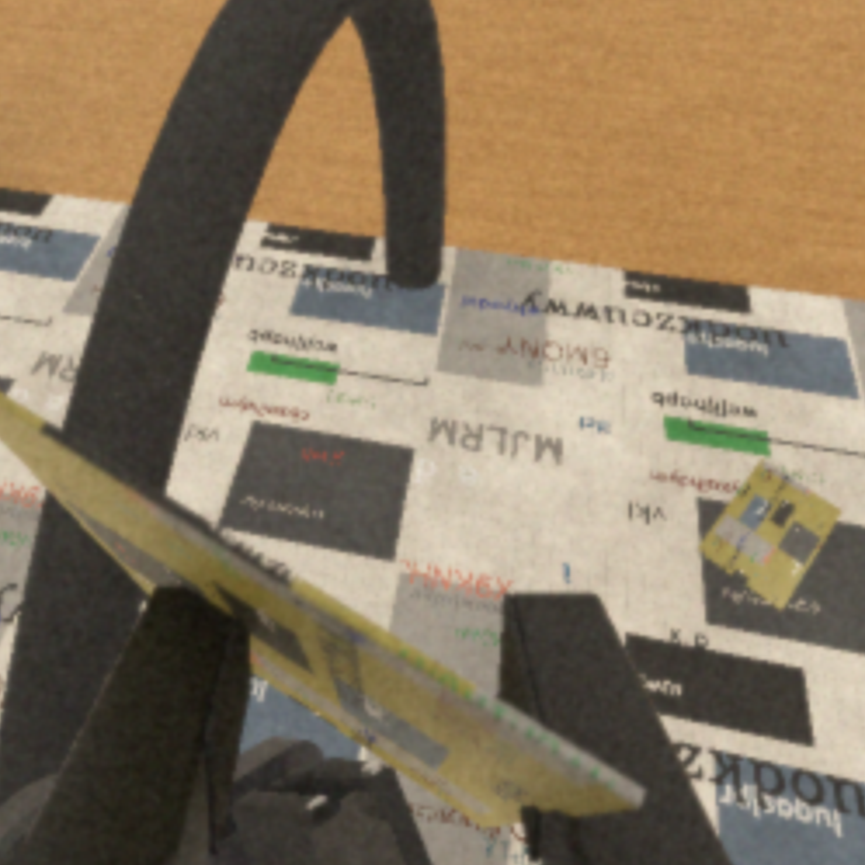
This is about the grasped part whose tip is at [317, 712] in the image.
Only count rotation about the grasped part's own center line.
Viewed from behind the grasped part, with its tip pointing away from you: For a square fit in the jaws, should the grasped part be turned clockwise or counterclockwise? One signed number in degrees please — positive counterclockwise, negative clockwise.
+29
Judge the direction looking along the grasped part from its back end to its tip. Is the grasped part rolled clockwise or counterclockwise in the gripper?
clockwise
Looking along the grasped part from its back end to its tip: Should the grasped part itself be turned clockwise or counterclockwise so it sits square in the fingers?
counterclockwise
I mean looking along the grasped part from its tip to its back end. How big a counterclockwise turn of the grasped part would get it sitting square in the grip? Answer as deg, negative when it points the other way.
-29
